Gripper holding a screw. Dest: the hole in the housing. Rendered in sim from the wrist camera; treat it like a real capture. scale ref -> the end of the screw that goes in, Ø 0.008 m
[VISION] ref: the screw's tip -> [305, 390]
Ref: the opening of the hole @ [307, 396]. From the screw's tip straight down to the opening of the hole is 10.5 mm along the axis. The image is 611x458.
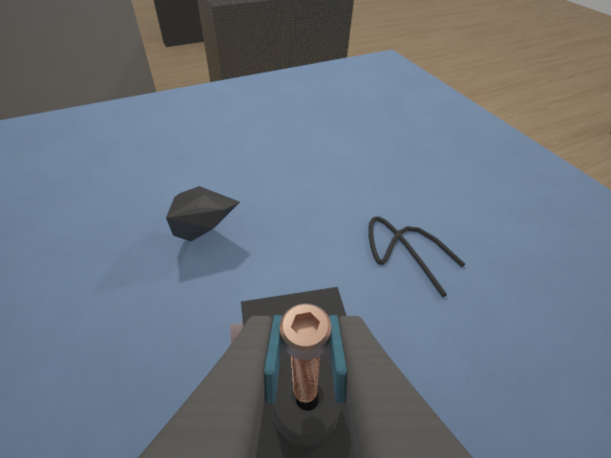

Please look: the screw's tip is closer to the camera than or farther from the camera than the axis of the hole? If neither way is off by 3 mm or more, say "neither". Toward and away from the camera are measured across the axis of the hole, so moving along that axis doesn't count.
neither
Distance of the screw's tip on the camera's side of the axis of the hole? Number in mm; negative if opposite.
1.5
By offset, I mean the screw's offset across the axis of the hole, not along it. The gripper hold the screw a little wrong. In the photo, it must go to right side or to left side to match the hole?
Right side
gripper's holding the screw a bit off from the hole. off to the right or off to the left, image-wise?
to the left
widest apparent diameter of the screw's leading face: 24 px
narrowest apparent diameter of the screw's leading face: 23 px
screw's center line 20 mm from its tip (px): [305, 365]
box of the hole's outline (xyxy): [295, 384, 319, 409]
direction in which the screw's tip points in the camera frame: [0.00, 0.68, 0.74]
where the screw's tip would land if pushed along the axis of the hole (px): [304, 400]
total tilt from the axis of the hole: 2 degrees
